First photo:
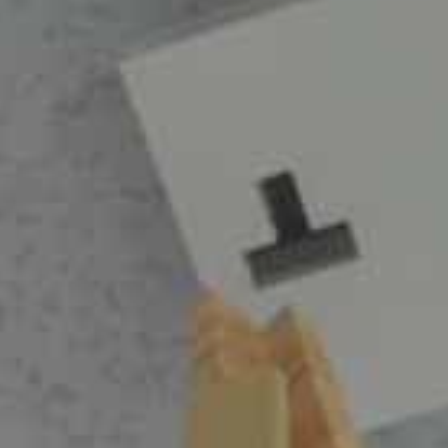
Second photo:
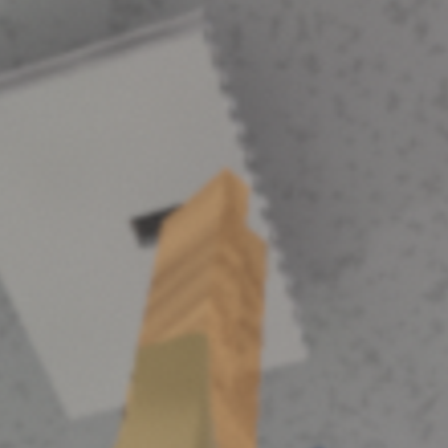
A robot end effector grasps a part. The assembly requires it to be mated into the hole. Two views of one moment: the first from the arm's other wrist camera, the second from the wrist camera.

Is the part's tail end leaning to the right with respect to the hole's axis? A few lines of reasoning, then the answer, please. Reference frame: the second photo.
Leading end at (227, 220)
30 mm back along its center line: (217, 301)
If it were straight, that would be at (226, 287)
The difference has a component of 7.8 px to the left
At about 5.12 px/mm, that's 7.8 / 5.12 = 1.5 mm
Its tail end leans asin(1.5 / 30) = 3° that way, so its leading end points to the right
Final answer: no
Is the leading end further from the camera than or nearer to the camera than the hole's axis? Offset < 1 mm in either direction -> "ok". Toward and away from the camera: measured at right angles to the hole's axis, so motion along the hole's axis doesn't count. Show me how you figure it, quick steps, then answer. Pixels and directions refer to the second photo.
The second photo: leading end at (227, 220), hole at (185, 245)
The first photo: leading end at (238, 329), hole at (290, 225)
Let g be the gap along the axis, d the offset away from the second photo's camera, and s the offset to the right in the second photo
s ≈ 9.3 mm
In the second photo it looks -6.2 mm out along the axis: 0.45 g + 0.89 d - 0.04 s = -6.2
In the first photo it looks 17.5 mm out along the axis: 0.33 g - 0.93 d - 0.15 s = 17.5
Solving: g = 16.0 mm, d = -14.6 mm
Final answer: nearer
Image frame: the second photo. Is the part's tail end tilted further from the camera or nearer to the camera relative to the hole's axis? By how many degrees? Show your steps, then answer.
If it were straight, the part would be seen about 25° from end-on
It's seen about 32° from end-on
Its tail end leans 32 - 25 = 7° further from the camera, so its leading end points nearer to the camera
Final answer: 7° further
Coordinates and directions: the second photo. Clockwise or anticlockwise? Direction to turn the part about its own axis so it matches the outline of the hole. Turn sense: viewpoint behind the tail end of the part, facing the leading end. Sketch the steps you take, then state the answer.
Across its leading end, its midline runs from (198, 195) to (255, 245)
Matched to the hole, that would run from (215, 186) to (238, 253)
So it's rolled about 28° anticlockwise
Final answer: clockwise
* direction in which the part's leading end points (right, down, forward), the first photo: [-0.08, -0.36, 0.93]
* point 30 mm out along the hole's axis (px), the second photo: (179, 308)
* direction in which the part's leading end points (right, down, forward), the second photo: [0.08, -0.63, 0.77]
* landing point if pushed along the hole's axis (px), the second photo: (227, 191)
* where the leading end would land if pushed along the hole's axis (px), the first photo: (238, 295)
